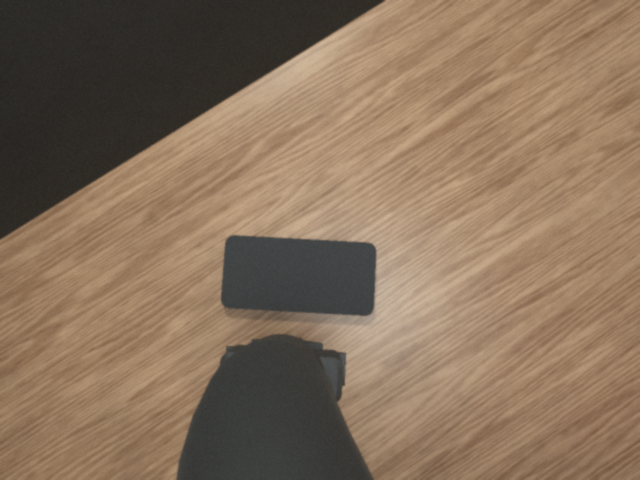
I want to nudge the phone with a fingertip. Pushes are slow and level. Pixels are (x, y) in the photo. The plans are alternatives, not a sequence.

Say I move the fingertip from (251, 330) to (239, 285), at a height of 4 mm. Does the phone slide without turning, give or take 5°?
No

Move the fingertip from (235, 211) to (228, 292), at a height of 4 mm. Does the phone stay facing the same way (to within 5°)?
No.

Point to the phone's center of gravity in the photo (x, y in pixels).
(299, 275)

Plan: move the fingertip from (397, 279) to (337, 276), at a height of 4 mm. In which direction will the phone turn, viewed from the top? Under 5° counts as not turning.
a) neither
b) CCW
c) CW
a

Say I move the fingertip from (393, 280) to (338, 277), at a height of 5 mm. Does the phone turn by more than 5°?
No

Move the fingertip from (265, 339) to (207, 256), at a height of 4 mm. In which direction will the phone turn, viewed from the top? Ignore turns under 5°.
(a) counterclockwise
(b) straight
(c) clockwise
c

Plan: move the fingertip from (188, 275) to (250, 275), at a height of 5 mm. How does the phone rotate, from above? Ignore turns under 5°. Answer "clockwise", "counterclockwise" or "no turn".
no turn

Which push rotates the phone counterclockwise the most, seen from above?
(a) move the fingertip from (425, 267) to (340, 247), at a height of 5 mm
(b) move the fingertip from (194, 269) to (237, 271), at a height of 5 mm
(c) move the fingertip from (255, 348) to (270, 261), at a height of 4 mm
(a)

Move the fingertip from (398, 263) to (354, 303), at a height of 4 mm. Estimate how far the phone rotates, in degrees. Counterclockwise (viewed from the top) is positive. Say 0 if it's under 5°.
-15

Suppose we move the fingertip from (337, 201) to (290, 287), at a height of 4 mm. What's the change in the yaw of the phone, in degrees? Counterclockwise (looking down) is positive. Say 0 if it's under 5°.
0

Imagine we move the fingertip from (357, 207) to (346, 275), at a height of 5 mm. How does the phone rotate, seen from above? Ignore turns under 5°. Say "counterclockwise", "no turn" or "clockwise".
clockwise
